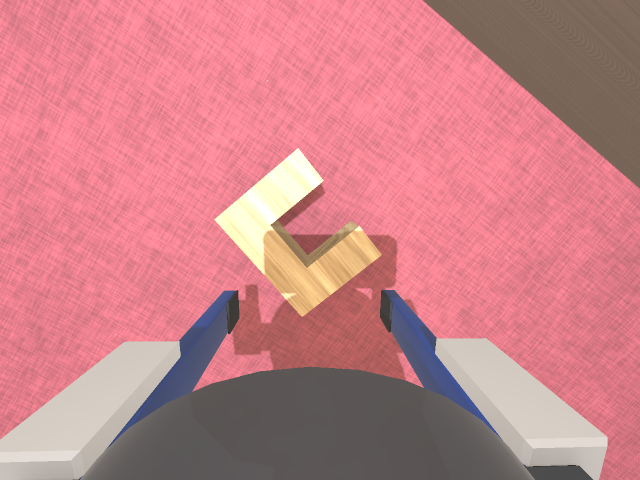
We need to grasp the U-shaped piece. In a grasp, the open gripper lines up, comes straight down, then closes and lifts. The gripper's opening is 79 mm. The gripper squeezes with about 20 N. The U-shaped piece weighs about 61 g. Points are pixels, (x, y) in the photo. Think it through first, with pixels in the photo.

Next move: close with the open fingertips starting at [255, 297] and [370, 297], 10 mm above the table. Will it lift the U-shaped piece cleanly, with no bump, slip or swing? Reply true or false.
Way in: clear.
The fingers overlap it by 21 mm from their tips.
They meet a corner or a slope.
That's too steep for friction to hold.
Answer: false
